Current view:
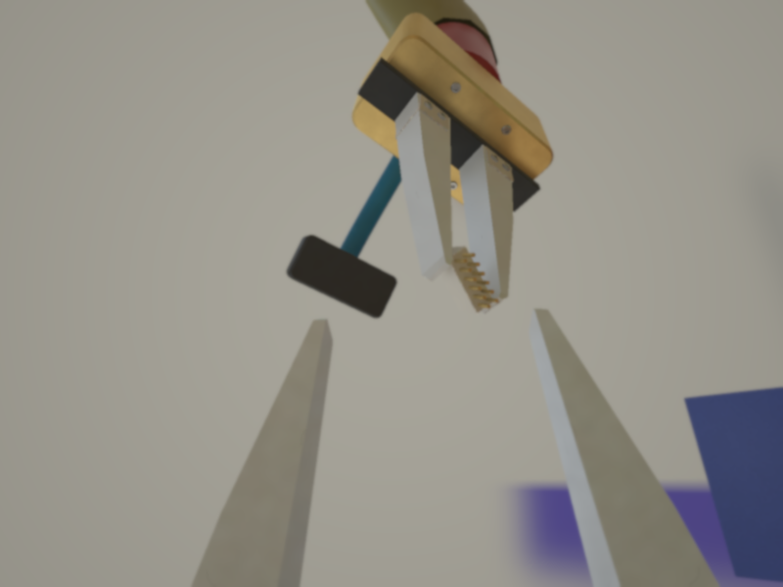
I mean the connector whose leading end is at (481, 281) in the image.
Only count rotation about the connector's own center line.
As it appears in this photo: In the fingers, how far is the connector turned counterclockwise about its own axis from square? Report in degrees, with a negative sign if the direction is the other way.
-29.6

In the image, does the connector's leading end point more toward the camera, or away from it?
toward
